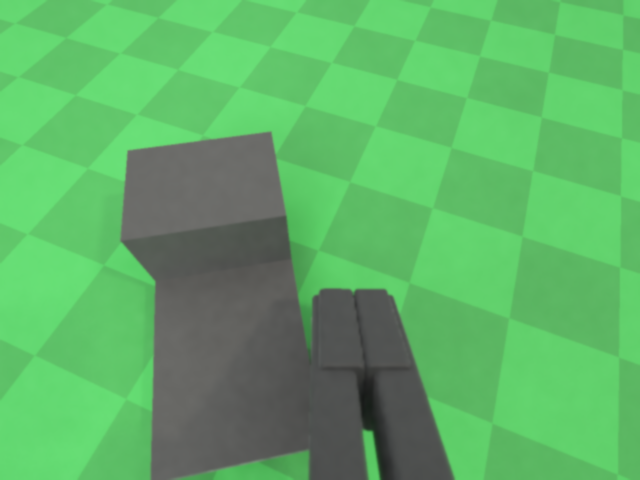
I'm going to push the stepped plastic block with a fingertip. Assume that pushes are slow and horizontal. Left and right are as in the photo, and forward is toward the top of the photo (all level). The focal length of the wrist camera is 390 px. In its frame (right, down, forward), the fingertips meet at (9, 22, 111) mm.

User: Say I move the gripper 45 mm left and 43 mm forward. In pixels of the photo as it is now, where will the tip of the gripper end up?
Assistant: (215, 193)

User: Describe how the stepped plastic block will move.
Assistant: It slides, and turns counterclockwise by about 30° (seen from above).

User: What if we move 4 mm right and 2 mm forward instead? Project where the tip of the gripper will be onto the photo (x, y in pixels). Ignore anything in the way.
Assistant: (366, 311)

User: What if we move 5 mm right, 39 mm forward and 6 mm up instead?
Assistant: (365, 192)

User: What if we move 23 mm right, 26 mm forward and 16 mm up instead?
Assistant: (433, 208)

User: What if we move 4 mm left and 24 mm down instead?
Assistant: (333, 340)

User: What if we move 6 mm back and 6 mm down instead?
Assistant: (351, 342)
